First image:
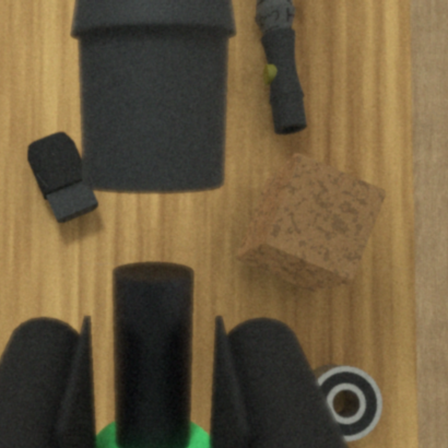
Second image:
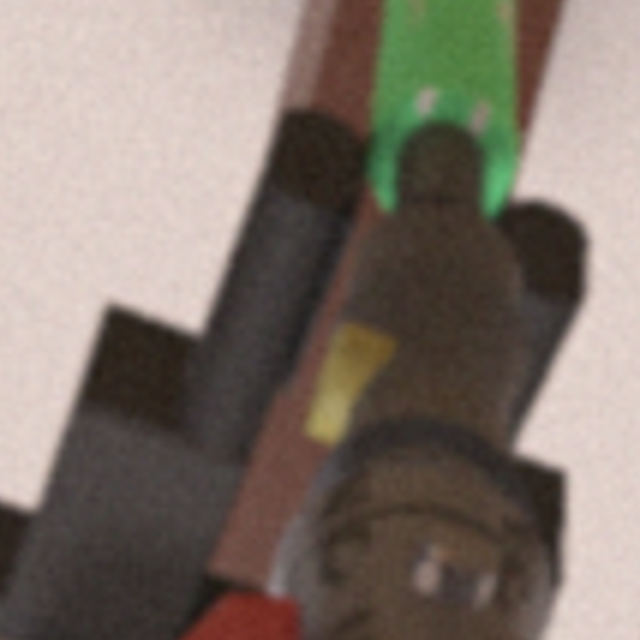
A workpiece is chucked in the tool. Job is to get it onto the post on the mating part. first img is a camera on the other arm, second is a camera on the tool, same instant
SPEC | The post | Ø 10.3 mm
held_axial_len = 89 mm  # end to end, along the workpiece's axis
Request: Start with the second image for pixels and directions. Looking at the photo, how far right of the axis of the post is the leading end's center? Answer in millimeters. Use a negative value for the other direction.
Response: 0.0

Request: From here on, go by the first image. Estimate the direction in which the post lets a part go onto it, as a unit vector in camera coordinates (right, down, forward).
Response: [0.00, 0.96, 0.28]

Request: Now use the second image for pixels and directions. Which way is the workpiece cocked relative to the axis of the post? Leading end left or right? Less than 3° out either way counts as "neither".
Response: neither

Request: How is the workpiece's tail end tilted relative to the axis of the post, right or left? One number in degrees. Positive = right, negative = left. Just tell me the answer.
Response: 0

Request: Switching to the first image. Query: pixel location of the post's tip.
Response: [153, 271]

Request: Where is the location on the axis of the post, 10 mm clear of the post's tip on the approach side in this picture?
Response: [153, 190]

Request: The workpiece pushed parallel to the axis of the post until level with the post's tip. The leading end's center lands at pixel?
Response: [153, 271]

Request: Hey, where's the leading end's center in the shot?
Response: [153, 185]

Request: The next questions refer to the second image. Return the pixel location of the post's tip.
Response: [437, 243]

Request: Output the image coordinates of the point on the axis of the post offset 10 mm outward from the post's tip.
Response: [435, 280]

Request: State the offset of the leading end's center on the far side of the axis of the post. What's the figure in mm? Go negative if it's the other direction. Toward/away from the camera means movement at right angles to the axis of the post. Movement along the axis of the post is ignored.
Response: 0.0

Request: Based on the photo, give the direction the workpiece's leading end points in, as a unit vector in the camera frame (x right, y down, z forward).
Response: [-0.04, -0.55, 0.83]

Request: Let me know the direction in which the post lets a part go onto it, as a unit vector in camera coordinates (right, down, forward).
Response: [-0.04, -0.55, 0.83]

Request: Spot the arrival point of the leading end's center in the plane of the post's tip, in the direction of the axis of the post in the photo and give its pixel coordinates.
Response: [437, 243]

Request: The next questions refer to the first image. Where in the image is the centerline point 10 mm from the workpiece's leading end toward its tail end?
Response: [153, 98]

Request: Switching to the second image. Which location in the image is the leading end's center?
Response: [435, 282]

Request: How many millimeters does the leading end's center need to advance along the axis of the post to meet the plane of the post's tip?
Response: 10.6 mm

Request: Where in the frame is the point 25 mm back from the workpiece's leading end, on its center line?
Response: [428, 386]

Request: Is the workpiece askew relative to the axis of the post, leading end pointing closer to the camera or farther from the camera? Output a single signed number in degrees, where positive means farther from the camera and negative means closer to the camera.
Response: 0

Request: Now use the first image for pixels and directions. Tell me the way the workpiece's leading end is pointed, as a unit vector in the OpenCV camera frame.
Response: [0.01, 0.96, 0.28]
